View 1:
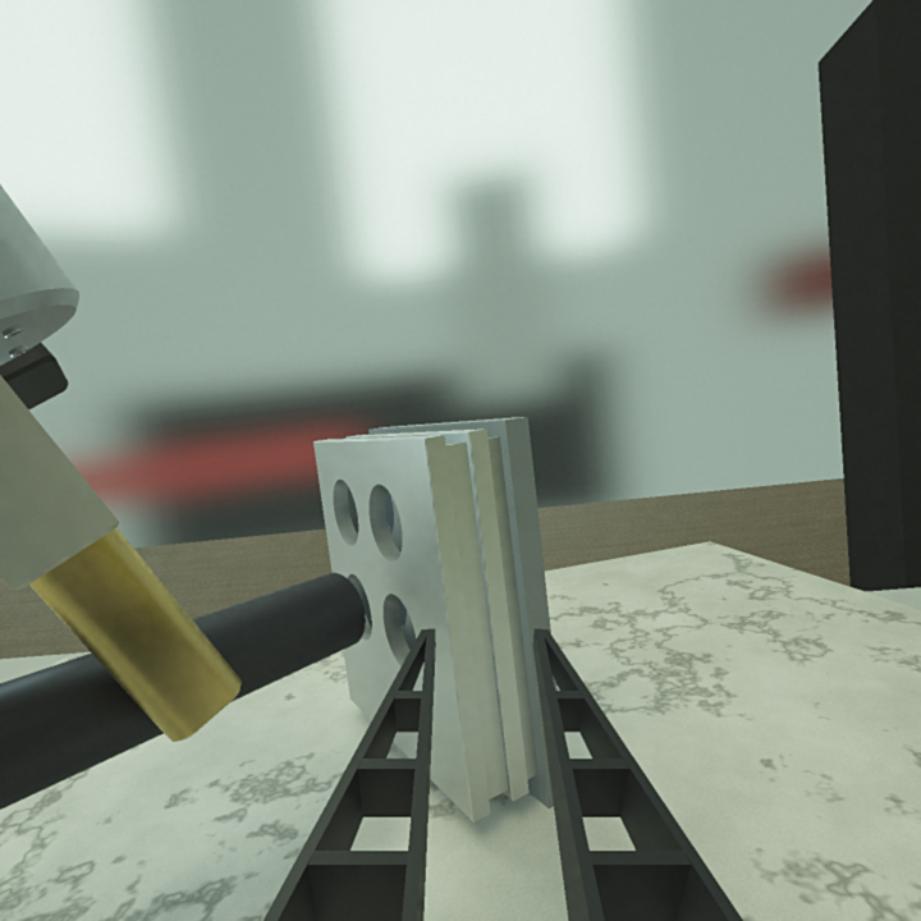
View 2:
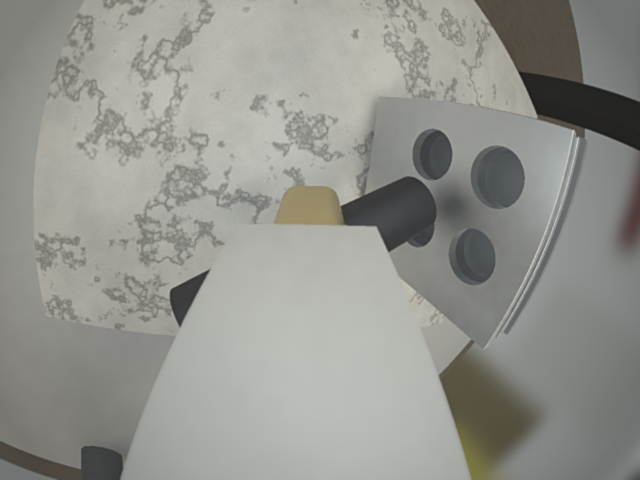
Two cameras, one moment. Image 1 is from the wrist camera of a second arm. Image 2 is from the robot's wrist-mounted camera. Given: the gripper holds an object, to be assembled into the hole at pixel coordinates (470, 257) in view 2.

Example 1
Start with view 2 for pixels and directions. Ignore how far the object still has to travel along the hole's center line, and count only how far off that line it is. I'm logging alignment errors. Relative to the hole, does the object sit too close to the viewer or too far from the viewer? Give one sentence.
It sits too far from the viewer.
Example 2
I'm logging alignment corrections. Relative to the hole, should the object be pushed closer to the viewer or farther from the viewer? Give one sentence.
It should be pushed closer to the viewer.
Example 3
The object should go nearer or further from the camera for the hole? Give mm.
Nearer, 18.7 mm.
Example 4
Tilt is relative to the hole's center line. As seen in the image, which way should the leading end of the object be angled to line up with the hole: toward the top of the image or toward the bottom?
bottom
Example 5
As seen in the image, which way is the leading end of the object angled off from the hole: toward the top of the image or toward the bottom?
top
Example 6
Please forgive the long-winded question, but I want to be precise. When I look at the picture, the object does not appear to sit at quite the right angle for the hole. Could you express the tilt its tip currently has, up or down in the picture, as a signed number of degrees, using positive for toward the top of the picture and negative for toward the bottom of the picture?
+17°
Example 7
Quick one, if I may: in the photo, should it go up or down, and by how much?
Down, 33.5 mm
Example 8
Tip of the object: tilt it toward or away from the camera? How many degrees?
Away, 10°
